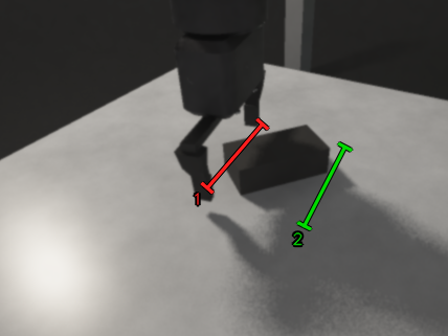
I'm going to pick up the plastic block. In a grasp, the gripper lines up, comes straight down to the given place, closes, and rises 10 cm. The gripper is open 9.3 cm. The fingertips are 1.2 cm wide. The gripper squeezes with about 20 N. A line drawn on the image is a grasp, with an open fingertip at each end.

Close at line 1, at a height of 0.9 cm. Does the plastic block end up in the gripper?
No.
